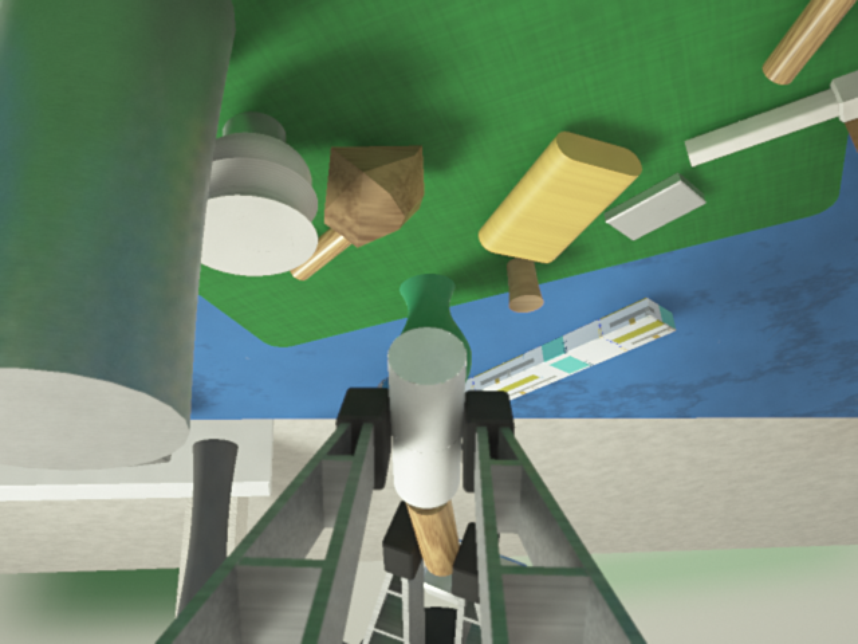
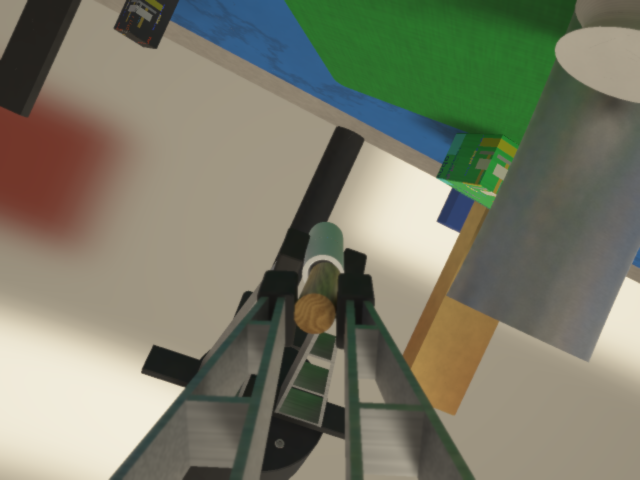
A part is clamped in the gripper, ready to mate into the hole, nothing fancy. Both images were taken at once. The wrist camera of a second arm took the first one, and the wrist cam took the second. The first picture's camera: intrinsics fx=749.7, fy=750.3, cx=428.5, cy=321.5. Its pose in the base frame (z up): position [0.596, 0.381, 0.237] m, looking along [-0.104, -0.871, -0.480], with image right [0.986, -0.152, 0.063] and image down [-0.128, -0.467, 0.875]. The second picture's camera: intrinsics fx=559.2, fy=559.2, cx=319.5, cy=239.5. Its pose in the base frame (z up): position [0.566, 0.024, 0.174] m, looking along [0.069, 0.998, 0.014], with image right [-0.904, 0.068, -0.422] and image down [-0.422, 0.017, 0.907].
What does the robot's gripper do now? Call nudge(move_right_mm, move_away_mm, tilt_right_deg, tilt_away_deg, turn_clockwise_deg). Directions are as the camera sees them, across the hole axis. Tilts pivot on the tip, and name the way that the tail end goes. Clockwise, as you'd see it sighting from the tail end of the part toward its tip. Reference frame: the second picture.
nudge(-1.0, 3.5, 3, 10, 0)
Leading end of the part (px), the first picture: (427, 494)
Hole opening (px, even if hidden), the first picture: (426, 479)
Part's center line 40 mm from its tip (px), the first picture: (442, 554)
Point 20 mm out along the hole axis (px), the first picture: (426, 526)
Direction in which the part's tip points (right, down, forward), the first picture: [-0.10, -0.60, -0.79]
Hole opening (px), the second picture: (322, 274)
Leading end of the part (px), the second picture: (325, 278)
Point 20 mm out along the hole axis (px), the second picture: (321, 298)
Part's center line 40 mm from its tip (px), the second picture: (315, 311)
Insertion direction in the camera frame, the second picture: [0.04, -0.32, 0.95]
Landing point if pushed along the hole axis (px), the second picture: (326, 265)
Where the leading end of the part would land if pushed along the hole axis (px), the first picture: (427, 465)
